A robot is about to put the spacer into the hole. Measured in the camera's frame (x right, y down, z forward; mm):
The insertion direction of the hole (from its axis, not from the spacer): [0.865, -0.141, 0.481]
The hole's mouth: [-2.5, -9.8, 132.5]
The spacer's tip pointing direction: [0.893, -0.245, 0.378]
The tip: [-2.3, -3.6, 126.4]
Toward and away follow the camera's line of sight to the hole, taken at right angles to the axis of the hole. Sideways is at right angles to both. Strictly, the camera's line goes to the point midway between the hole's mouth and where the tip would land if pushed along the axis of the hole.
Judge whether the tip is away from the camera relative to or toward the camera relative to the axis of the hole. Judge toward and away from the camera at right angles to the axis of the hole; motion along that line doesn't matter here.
Toward
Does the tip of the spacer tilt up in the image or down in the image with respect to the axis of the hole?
Up
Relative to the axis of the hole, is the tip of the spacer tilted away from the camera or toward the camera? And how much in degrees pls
Toward, 6 degrees
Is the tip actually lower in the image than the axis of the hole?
Yes
